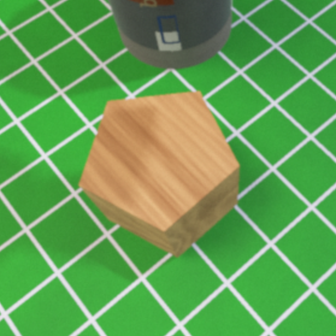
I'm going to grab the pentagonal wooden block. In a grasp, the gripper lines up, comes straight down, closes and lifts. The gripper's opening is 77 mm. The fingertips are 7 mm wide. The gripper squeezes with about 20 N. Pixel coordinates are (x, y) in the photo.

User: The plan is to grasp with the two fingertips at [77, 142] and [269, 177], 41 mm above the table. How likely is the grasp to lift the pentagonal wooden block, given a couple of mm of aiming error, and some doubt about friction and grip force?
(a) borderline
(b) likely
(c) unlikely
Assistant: a
